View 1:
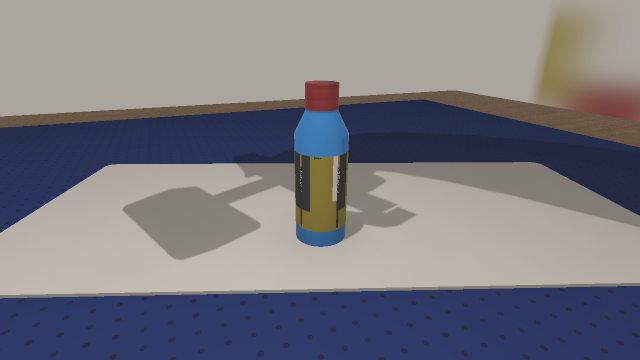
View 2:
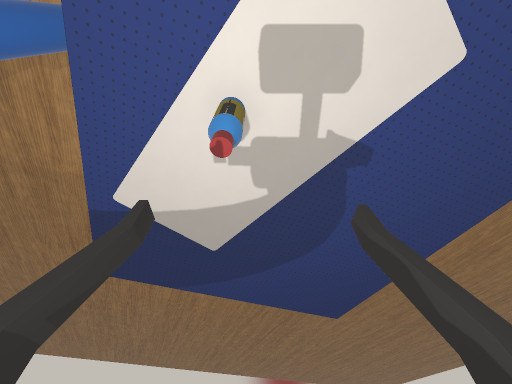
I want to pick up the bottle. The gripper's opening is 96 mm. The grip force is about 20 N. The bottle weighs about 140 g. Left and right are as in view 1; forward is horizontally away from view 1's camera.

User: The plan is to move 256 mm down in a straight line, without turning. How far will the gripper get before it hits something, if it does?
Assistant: All the way
